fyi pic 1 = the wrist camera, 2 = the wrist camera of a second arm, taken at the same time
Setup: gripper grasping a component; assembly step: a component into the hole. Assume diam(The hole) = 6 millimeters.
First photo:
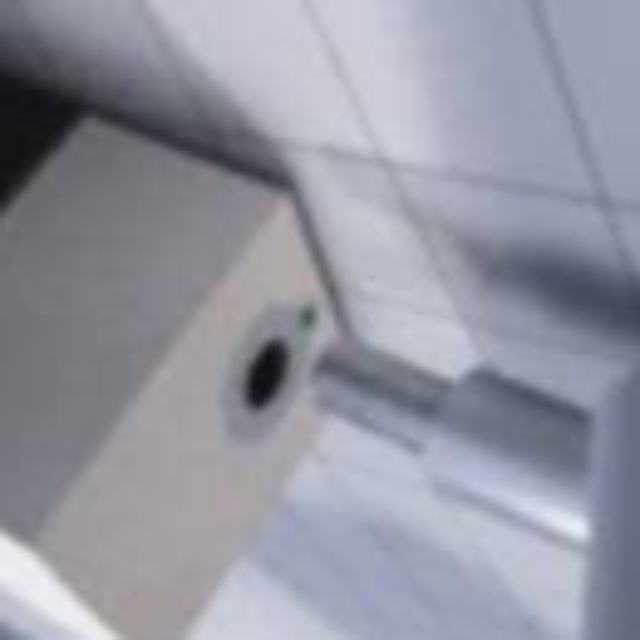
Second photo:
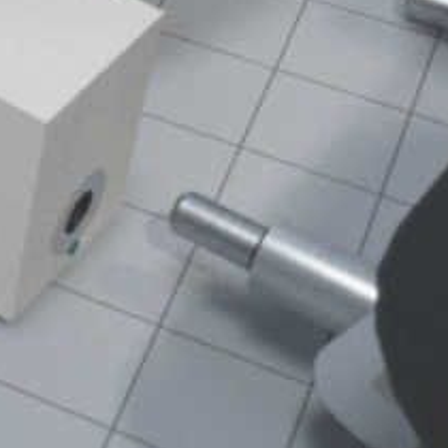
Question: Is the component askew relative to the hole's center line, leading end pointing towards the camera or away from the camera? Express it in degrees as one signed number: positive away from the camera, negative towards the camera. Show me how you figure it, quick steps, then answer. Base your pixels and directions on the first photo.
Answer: Leading end at (326, 368)
20 mm back along its center line: (578, 479)
If it were straight, that would be at (582, 475)
The difference has a component of 2.3 px towards the camera
At about 4.09 px/mm, that's 2.3 / 4.09 = 0.6 mm
Its back end leans asin(0.6 / 20) = 2° that way, so its leading end points away from the camera
Answer: 2
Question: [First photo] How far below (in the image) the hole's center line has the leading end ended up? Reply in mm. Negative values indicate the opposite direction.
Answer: -2.2
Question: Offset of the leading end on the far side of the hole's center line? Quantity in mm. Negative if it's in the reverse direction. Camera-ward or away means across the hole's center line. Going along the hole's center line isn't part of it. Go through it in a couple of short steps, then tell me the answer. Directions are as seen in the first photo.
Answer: The first photo: leading end at (326, 368), hole at (266, 374)
The second photo: leading end at (176, 208), hole at (78, 212)
Let g be the gap along the axis, d the offset away from the first photo's camera, and s the offset downward in the first photo
s ≈ -2.2 mm
In the first photo it looks 3.7 mm out along the axis: 0.87 g + 0.49 d + 0.01 s = 3.7
In the second photo it looks -6.0 mm across the axis (down is positive): 0.94 d - 0.34 s = -6.0
Solving: g = 8.3 mm, d = -7.2 mm
Answer: -7.2
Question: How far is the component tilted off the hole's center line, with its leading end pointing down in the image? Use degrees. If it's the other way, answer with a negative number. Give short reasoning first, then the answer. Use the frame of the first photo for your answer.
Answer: Leading end at (326, 368)
20 mm back along its center line: (578, 479)
If it were straight, that would be at (582, 475)
The difference has a component of 5.8 px down in the image
At about 15.43 px/mm, that's 5.8 / 15.43 = 0.4 mm
Its back end leans asin(0.4 / 20) = 1° that way, so its leading end points up in the image
Answer: -1
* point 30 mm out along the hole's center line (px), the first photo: (617, 524)
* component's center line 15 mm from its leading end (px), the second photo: (300, 270)
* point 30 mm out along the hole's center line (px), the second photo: (323, 348)
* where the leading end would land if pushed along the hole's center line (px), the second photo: (113, 174)
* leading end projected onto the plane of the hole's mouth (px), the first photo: (234, 327)
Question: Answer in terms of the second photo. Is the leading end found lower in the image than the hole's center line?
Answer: no
